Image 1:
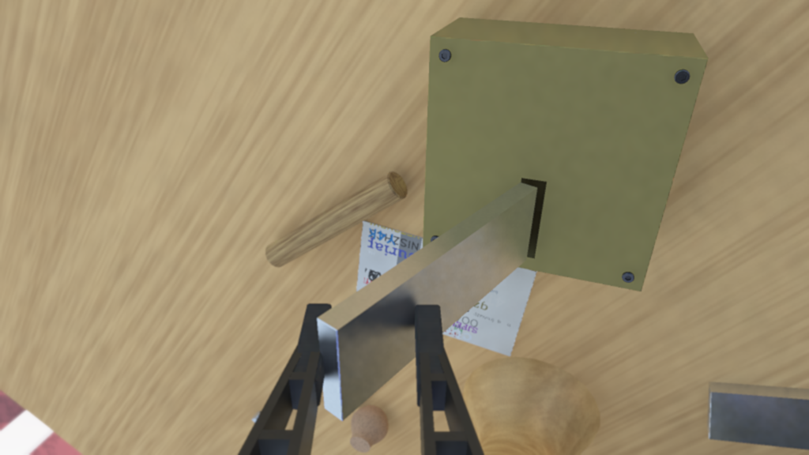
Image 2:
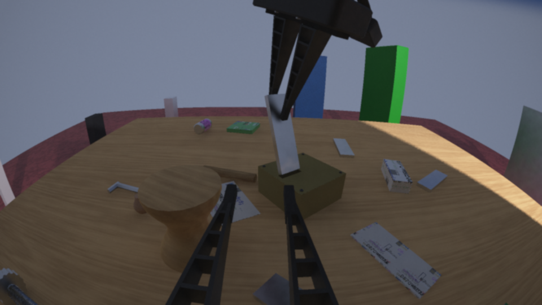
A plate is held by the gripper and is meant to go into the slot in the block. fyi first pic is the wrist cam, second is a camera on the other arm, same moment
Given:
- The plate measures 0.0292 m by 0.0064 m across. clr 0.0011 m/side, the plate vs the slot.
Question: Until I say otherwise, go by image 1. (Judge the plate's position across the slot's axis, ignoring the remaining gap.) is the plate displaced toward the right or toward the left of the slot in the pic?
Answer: toward the left
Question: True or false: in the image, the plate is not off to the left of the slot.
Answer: False
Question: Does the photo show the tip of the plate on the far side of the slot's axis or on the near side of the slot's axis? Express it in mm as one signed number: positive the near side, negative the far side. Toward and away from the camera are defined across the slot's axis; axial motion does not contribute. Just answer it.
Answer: 0
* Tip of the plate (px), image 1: [523, 222]
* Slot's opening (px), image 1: [528, 219]
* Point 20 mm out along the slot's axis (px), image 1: [519, 247]
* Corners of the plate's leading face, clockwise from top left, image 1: [520, 182], [537, 187], [526, 259], [511, 253]
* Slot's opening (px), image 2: [290, 173]
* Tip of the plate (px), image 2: [289, 171]
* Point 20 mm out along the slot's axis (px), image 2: [291, 158]
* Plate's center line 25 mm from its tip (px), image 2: [286, 151]
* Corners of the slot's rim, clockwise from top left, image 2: [277, 175], [297, 168], [301, 171], [282, 178]
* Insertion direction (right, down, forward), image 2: [-0.02, 0.92, 0.39]
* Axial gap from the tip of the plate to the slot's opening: 2 mm
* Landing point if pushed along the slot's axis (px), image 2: [289, 173]
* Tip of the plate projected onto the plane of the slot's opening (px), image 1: [524, 219]
